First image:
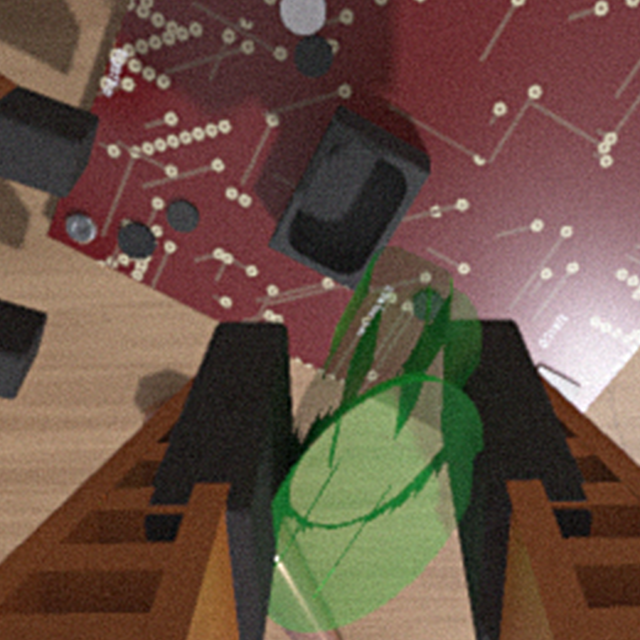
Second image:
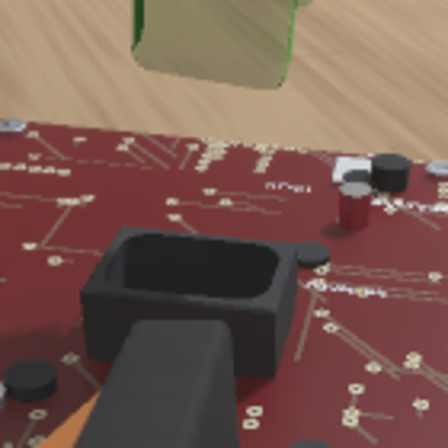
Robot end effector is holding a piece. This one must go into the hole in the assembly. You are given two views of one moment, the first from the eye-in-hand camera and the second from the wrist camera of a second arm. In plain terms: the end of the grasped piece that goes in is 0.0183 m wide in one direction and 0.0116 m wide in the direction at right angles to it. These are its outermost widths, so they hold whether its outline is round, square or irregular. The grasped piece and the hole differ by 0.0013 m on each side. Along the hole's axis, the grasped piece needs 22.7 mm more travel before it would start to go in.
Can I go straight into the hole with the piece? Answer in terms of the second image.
No. Swing the piece's tail end 6° left, pivoting on its tip. Turn it 4° clockwise, as seen from its tail end. Shift the piece 3.3 mm left and 9.4 mm toward the camera. Then push it straight in.
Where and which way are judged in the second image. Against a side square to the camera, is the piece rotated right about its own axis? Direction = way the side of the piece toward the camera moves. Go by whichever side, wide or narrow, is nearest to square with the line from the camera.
No
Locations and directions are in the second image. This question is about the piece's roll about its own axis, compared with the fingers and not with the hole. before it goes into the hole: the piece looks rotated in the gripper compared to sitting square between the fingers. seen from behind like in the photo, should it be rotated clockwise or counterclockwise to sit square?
counterclockwise
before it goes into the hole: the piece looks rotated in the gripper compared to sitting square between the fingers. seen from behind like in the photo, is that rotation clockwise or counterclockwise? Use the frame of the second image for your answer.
clockwise
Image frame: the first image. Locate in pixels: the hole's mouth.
(346, 211)
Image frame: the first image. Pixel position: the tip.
(392, 306)
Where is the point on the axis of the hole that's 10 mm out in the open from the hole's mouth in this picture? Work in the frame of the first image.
(340, 234)
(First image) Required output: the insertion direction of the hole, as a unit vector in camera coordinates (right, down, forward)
[0.06, -0.51, 0.86]
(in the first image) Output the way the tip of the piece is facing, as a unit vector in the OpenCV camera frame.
[0.11, -0.59, 0.80]
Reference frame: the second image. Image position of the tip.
(212, 64)
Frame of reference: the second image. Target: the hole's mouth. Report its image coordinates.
(193, 265)
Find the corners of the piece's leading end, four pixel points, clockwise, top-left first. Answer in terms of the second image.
(150, 36), (287, 60), (278, 93), (131, 67)
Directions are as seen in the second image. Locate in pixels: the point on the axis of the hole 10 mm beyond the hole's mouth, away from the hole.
(190, 193)
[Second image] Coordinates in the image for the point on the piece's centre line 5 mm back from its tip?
(215, 23)
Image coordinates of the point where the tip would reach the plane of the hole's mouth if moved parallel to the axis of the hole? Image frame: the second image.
(217, 229)
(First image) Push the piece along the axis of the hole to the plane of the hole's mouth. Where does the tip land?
(396, 245)
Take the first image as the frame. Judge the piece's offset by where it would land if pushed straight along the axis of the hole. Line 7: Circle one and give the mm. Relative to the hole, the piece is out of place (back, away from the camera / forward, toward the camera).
Back, away from the camera, 4.4 mm
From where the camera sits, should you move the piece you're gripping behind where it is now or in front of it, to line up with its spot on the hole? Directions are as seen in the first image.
In front
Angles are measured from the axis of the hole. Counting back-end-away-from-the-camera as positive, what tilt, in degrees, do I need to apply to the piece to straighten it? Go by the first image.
-6 degrees
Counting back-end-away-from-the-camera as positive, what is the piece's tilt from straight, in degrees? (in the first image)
6 degrees
